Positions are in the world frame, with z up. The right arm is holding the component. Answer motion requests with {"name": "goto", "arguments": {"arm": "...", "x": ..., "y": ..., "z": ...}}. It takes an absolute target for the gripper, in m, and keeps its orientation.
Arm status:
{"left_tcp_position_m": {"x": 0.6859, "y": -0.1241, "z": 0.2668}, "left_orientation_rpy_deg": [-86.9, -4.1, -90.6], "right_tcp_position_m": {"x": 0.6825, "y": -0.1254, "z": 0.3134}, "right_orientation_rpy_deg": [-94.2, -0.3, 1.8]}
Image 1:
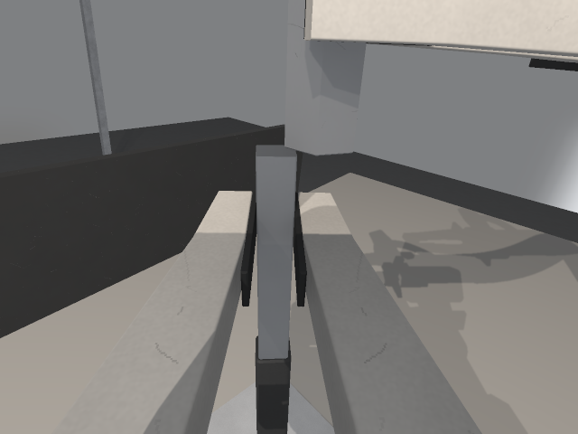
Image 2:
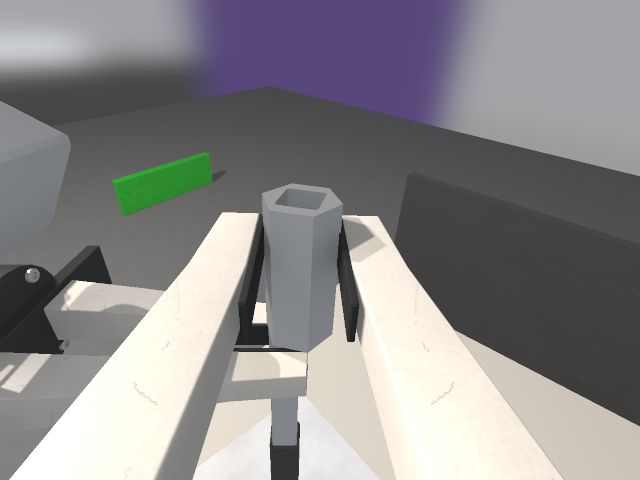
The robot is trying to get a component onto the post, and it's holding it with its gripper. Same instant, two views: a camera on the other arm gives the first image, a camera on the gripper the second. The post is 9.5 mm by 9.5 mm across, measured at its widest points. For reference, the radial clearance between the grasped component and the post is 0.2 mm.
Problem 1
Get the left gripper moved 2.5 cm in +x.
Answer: {"name": "goto", "arguments": {"arm": "left", "x": 0.7109, "y": -0.1241, "z": 0.2668}}
